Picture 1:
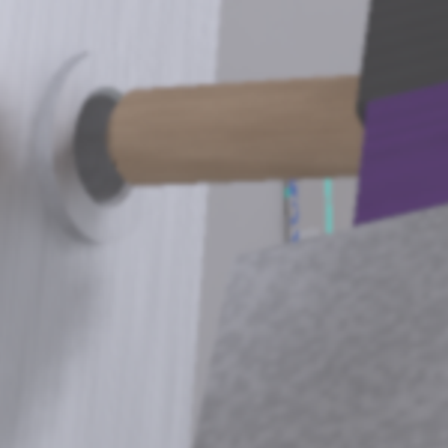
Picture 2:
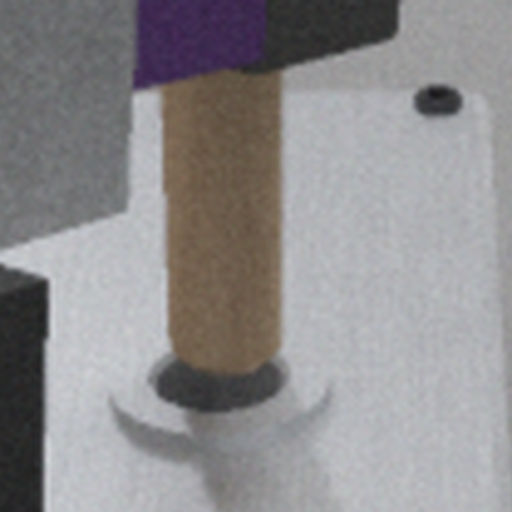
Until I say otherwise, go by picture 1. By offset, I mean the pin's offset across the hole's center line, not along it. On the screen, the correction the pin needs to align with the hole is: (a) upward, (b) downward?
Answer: (b) downward

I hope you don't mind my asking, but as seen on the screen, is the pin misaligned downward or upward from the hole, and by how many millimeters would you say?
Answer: Upward, 1 mm

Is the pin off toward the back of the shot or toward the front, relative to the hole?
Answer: Toward the back

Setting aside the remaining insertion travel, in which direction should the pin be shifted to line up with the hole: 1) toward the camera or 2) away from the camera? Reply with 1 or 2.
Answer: 1

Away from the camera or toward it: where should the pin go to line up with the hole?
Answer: Toward it
